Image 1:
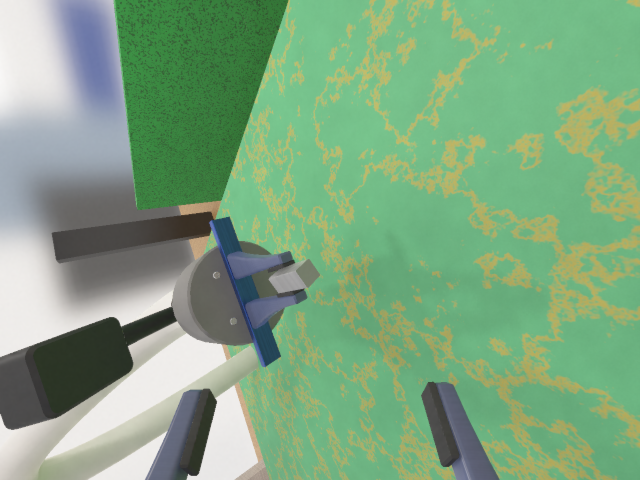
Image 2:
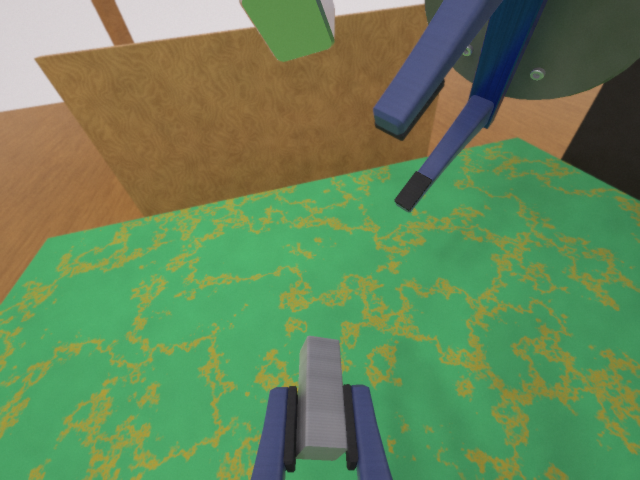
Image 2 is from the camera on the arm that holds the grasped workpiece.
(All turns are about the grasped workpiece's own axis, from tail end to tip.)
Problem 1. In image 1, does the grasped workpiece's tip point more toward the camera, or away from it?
toward
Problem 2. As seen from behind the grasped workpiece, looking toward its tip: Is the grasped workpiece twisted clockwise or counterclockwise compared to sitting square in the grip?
clockwise
